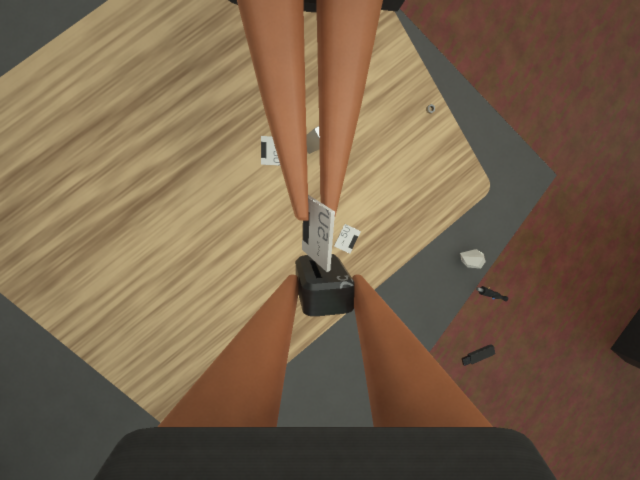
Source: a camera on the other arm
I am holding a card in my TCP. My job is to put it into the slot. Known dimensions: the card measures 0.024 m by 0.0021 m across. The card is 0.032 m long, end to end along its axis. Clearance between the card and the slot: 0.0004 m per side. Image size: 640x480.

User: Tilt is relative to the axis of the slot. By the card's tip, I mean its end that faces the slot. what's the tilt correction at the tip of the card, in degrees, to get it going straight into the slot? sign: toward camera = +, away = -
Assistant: +11.5°
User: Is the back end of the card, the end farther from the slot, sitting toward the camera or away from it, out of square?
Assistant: Toward the camera
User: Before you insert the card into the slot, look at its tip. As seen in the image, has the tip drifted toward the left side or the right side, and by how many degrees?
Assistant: The left side, 3.3 degrees
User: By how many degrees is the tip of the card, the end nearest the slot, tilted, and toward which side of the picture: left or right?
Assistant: 3.3° to the left
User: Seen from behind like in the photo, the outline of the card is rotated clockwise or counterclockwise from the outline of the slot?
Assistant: counterclockwise
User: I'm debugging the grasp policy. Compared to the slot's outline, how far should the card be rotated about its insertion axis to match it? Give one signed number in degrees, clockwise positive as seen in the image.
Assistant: 23.3°
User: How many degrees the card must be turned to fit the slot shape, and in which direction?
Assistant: 23.3° clockwise
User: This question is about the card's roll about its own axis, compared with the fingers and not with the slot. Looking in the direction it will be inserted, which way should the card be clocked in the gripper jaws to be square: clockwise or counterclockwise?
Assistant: Clockwise
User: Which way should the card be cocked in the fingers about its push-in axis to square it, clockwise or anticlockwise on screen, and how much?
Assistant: clockwise, 23.3°
